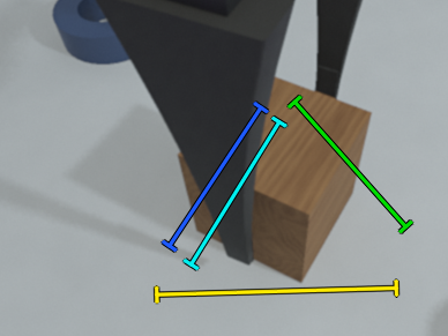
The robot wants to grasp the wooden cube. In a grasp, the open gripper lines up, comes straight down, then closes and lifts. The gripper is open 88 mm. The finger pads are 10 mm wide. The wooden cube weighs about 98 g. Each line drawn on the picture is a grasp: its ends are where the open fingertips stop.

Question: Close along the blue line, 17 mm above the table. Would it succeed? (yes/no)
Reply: yes
